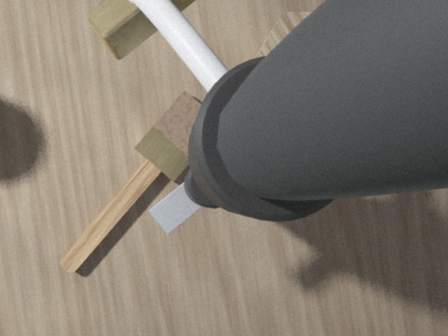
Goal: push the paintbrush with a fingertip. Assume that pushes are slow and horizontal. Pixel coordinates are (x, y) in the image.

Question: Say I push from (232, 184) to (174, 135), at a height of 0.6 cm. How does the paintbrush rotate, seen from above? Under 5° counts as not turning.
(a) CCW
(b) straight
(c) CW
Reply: a
